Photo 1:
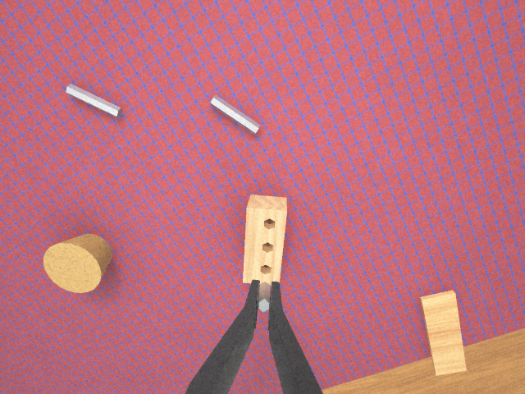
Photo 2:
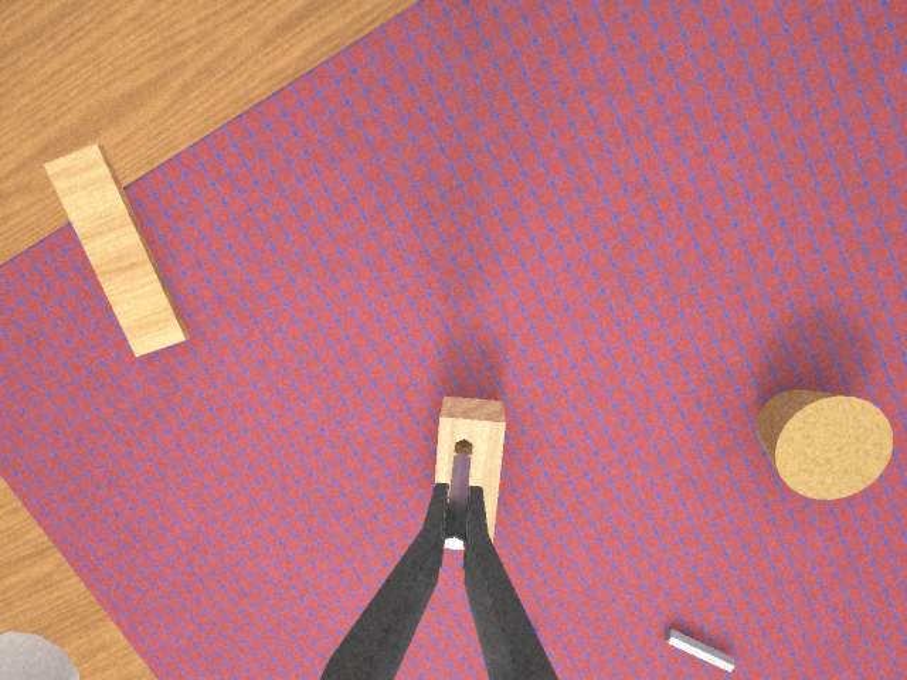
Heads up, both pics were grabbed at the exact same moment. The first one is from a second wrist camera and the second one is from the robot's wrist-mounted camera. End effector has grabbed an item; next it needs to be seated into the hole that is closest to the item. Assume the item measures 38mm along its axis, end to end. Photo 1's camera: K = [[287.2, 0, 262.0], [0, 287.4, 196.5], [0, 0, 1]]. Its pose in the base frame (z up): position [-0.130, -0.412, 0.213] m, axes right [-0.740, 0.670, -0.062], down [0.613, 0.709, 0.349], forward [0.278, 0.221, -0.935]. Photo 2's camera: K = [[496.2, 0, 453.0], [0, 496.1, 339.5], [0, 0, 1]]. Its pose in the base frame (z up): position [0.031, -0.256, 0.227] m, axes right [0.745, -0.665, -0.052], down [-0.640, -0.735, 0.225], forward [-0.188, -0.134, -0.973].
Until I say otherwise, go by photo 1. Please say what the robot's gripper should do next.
Tilt the item's tail end 22° to the far side, pivoting on its tip. Shift the item 0.30 cm to the near side. Then guide it straight in.
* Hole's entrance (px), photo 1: (265, 270)
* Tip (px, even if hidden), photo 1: (264, 286)
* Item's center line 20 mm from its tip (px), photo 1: (264, 296)
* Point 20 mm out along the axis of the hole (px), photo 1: (264, 286)
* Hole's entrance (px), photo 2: (463, 448)
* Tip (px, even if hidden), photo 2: (462, 459)
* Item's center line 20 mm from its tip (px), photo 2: (458, 500)
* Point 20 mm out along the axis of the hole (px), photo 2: (462, 470)
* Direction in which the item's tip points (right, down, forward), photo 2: [0.09, -0.57, 0.82]
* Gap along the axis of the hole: 1.62 cm
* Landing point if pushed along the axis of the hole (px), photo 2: (463, 442)
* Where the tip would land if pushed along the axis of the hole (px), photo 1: (265, 273)
